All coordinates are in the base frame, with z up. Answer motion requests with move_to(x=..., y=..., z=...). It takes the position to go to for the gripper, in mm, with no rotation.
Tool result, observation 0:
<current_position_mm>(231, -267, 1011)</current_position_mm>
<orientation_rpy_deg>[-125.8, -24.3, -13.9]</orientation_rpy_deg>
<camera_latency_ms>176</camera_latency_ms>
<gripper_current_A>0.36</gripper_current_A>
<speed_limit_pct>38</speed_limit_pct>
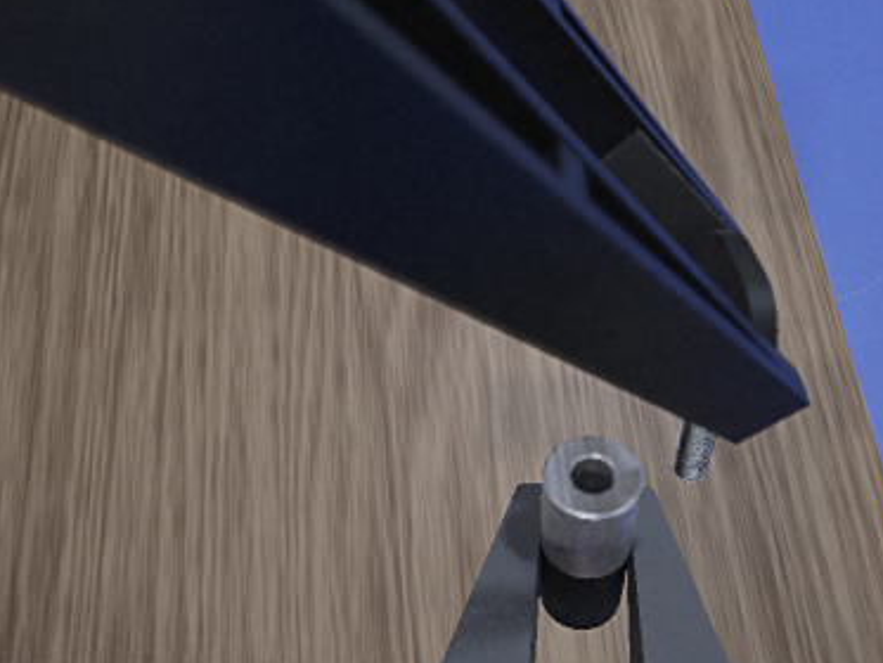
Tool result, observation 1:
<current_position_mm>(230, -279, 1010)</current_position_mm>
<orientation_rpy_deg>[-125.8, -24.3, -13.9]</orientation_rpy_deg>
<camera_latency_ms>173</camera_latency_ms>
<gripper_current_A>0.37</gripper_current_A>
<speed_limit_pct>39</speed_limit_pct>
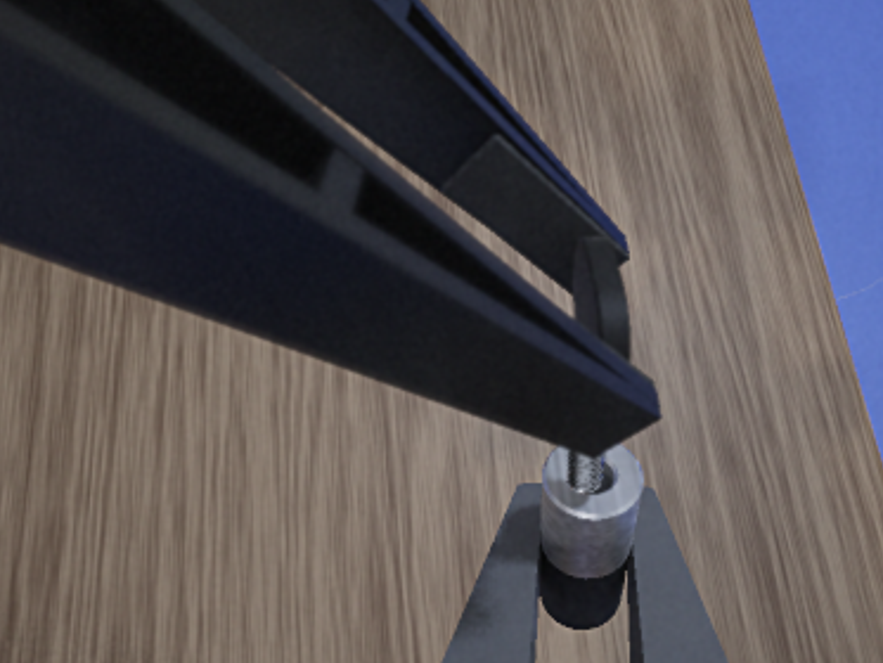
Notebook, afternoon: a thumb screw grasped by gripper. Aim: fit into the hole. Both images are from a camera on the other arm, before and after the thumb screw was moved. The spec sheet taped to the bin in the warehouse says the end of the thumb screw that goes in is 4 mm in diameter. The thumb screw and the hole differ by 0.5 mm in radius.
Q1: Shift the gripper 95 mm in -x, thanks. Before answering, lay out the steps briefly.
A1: Now at (230, -279, 1010)
Move by (-95, 0, 0)
x: 230 - 95 = 135
y: -279 + 0 = -279
z: 1010 + 0 = 1010
Answer: move_to(x=135, y=-279, z=1010)

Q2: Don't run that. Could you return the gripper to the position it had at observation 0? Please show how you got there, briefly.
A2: Now at (230, -279, 1010)
Move by (1, 12, 1)
x: 230 + 1 = 231
y: -279 + 12 = -267
z: 1010 + 1 = 1011
Answer: move_to(x=231, y=-267, z=1011)
